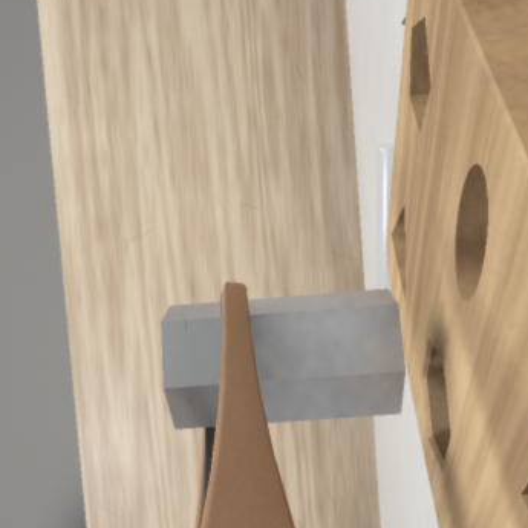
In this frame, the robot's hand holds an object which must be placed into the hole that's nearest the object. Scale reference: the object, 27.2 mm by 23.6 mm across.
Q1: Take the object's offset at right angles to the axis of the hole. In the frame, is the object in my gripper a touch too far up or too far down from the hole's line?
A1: up
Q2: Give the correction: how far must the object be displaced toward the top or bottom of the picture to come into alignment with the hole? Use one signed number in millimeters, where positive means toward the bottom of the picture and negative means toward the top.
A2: +12.2 mm
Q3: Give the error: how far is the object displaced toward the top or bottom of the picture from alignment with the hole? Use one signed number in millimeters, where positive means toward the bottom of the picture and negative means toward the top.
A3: -12.2 mm
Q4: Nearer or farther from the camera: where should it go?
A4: farther
